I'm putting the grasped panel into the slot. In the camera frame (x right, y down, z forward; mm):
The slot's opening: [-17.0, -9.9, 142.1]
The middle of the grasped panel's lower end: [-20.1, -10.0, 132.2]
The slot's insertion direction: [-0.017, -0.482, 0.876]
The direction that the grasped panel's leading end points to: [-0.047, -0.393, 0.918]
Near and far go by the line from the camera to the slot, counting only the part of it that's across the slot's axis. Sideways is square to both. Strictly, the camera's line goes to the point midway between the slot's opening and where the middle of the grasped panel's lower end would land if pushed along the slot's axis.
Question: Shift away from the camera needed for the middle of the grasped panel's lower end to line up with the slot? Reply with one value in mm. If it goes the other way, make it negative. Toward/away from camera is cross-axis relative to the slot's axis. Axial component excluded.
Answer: 4
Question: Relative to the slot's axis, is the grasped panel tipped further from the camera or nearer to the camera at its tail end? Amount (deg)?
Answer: Nearer, 5.9°
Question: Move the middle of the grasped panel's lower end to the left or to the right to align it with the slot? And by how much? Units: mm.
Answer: Right, 5 mm
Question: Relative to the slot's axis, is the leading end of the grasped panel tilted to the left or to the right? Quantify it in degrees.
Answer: Left, 0.1°
